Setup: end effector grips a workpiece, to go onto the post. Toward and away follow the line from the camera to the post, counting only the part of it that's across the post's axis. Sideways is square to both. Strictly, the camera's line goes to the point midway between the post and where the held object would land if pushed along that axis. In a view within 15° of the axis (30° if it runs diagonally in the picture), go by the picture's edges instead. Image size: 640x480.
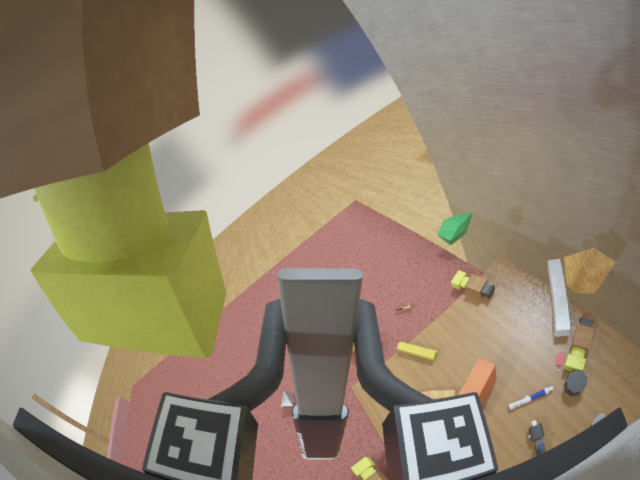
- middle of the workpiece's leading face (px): (147, 317)
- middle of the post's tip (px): (320, 273)
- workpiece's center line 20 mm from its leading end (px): (95, 205)
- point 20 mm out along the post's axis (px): (320, 164)
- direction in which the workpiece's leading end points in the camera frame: [-0.02, 0.81, 0.58]
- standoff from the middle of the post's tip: 1.5 mm
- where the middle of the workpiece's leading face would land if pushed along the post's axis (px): (151, 324)
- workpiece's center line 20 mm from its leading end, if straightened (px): (96, 203)
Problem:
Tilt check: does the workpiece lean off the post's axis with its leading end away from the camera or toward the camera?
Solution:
away
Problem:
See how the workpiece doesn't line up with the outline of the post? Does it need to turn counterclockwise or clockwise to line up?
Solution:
clockwise
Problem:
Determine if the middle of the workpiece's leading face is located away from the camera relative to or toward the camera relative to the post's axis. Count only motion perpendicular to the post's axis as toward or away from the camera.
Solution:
toward
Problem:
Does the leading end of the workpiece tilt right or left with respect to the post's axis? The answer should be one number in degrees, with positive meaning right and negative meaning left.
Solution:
0
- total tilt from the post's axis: 2°
